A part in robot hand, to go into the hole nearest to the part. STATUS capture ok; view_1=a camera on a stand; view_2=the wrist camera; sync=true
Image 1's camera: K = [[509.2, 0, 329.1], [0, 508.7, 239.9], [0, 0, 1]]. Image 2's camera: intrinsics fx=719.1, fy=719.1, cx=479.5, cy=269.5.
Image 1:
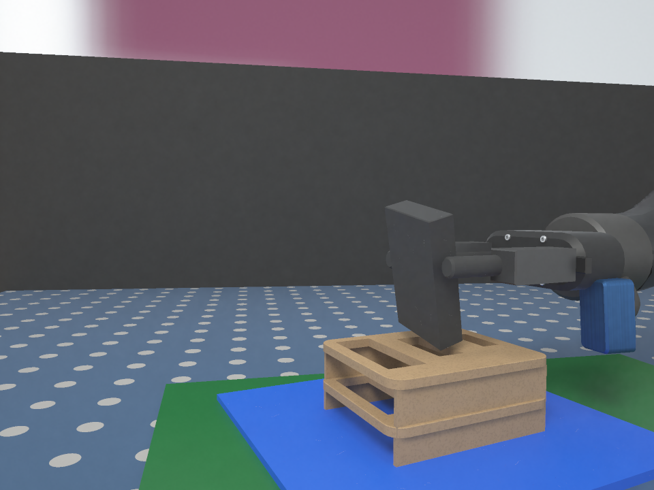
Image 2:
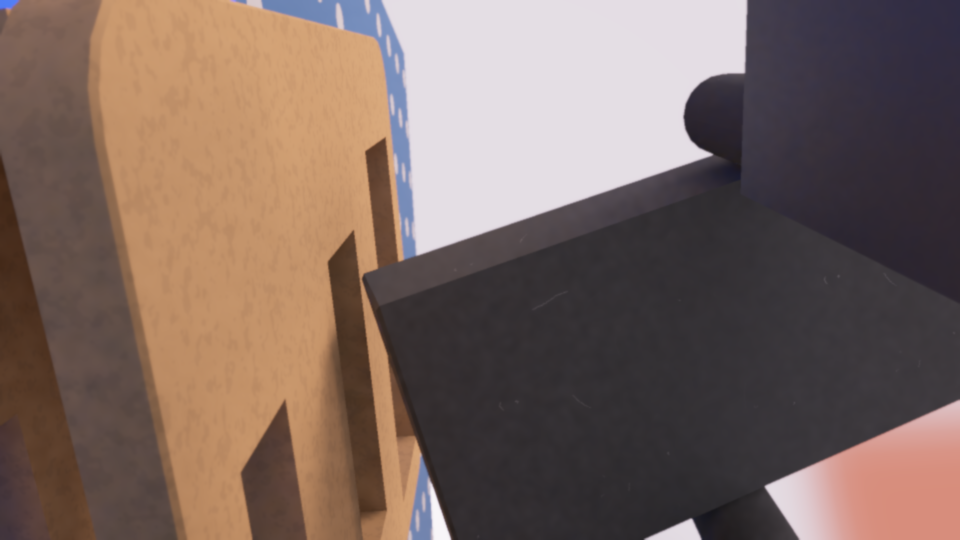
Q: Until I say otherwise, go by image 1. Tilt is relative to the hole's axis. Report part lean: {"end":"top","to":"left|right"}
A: {"end":"top","to":"left"}
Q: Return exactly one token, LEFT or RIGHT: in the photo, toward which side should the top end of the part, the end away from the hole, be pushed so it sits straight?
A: RIGHT
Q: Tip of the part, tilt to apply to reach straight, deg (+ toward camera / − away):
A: 18.9°
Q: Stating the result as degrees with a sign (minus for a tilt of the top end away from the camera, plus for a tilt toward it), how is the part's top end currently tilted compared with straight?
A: +18.9°
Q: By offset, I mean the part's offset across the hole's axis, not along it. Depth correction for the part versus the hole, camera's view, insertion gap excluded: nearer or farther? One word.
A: nearer
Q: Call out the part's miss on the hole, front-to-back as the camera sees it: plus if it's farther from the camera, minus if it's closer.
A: +5.9 mm
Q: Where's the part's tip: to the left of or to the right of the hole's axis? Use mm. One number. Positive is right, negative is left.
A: 0.4
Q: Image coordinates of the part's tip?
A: (429, 331)
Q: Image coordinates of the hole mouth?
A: (428, 345)
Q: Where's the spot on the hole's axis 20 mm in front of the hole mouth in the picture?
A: (428, 317)
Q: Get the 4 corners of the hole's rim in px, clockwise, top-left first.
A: (396, 339), (418, 336), (463, 353), (439, 356)
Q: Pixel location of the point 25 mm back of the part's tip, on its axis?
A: (425, 300)
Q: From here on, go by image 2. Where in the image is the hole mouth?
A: (361, 404)
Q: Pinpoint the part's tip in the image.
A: (418, 441)
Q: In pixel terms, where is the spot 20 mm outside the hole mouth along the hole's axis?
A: (494, 397)
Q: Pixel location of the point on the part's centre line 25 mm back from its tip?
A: (572, 381)
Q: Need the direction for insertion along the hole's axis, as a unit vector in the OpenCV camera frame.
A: [-1.00, 0.06, 0.03]
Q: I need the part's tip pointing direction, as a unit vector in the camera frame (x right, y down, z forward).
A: [-0.93, 0.32, -0.18]
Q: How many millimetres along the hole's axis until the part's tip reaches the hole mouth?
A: 8.5 mm
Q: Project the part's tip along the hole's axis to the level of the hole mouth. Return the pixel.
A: (360, 444)
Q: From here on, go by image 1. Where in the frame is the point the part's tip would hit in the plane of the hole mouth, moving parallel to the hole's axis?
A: (428, 343)
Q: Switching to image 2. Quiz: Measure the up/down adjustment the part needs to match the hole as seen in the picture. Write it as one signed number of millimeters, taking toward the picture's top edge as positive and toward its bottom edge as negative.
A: +5.8 mm
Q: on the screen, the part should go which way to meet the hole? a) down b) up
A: b
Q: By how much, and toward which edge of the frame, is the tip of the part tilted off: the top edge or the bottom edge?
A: 17.6° toward the bottom edge
